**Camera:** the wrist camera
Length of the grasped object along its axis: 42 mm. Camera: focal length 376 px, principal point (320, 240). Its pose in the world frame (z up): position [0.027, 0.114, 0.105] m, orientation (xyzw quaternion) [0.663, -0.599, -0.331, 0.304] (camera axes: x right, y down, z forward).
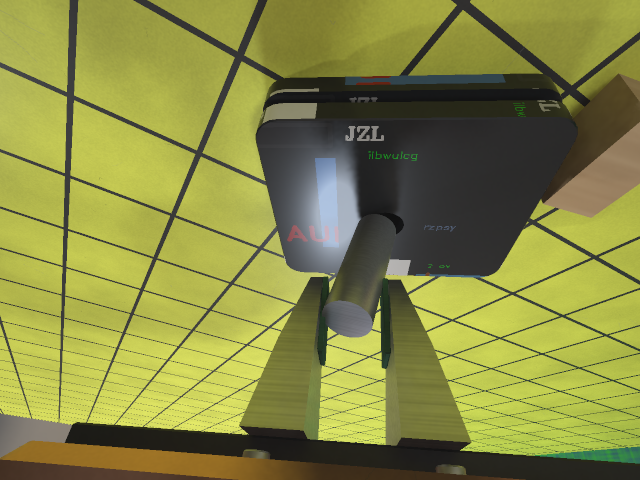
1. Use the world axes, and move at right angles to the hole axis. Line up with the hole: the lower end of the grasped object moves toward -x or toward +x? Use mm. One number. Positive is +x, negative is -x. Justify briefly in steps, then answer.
Move to the right ≈ 2.7 mm, along [0.21, -0.98, 0.00]
Move away from the viewer ≈ 2.4 mm, along [-0.98, -0.21, 0.00]
x: 2.7 × 0.21 + 2.4 × -0.98 = -1.8 mm
Answer: -1.8

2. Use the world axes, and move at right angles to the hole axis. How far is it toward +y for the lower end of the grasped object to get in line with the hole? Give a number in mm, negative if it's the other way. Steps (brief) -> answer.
Move to the right ≈ 2.7 mm, along [0.21, -0.98, 0.00]
Move away from the viewer ≈ 2.4 mm, along [-0.98, -0.21, 0.00]
y: 2.7 × -0.98 + 2.4 × -0.21 = -3.2 mm
Answer: -3.2

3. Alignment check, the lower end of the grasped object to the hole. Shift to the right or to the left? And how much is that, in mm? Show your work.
Tip at (376, 230), hole at (383, 225)
Gap along the axis ≈ 4.3 mm
Pushed straight in, it lands at (376, 221)
Its miss has a component of 7.7 px to the left
Scale that way ≈ 2.84 px/mm
Offset = 7.7 / 2.84 = 2.7 mm
Answer: right, 2.7 mm

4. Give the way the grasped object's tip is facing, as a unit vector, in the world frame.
[-0.25, -0.24, -0.94]

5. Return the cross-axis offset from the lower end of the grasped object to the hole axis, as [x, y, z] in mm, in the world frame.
[-1.8, -3.2, 0.0]

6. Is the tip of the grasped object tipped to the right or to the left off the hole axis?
right

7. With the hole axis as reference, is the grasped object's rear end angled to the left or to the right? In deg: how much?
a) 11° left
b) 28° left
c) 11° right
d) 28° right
a

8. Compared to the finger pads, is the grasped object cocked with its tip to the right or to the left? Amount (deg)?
right, 12°

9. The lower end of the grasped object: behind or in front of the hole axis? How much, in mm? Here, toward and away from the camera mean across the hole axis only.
in front, 2.4 mm

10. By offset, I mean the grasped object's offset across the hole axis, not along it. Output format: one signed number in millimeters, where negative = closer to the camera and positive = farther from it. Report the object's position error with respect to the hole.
-2.4

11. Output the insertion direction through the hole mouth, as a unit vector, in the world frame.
[0.00, 0.00, -1.00]

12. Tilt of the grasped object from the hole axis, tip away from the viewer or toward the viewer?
away
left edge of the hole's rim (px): (364, 226)
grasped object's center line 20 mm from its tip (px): (364, 267)
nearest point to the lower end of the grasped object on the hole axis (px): (384, 234)
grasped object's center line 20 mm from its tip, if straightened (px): (377, 280)
